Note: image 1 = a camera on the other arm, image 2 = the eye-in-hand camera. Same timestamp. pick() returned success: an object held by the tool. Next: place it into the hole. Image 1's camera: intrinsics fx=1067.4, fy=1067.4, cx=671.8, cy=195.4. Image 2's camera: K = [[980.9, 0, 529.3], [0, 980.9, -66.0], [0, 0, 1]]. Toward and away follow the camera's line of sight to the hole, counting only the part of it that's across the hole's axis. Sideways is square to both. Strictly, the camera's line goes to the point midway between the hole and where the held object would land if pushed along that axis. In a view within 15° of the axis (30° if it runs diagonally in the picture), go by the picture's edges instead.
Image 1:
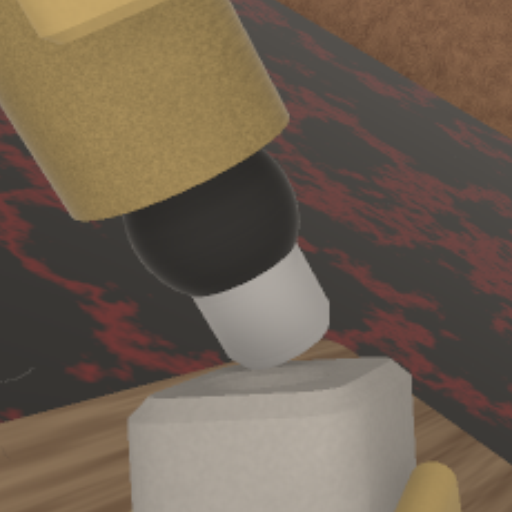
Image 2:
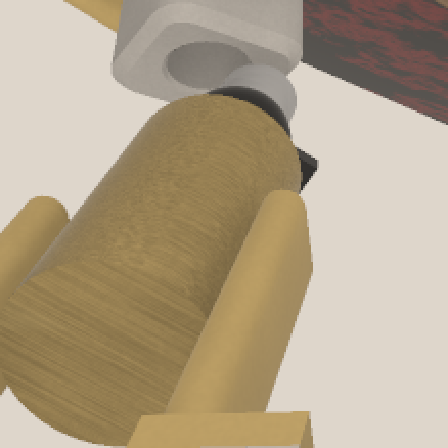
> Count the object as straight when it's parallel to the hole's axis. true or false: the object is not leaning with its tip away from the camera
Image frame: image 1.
false
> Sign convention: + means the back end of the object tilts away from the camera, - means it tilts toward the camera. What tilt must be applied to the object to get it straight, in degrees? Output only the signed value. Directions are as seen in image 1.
+18
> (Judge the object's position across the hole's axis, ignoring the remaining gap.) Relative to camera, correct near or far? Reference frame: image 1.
Near
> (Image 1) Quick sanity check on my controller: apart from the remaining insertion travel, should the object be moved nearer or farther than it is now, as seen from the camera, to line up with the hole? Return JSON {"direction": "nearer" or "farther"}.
{"direction": "nearer"}
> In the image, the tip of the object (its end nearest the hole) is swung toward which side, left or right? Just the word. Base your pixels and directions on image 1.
right
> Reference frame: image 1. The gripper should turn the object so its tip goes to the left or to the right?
So the tip goes to the left.
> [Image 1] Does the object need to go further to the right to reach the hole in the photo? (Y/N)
N
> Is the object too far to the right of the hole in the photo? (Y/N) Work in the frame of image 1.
Y
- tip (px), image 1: (287, 341)
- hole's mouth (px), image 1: (269, 376)
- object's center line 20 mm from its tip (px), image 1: (215, 217)
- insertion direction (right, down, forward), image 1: [0.05, 1.00, 0.01]
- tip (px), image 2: (262, 92)
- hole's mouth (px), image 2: (208, 69)
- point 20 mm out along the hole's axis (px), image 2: (199, 159)
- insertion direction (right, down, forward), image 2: [-0.16, -0.70, 0.70]
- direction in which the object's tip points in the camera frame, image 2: [0.00, -0.30, 0.95]
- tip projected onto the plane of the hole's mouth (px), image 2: (262, 80)
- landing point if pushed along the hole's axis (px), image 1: (288, 363)
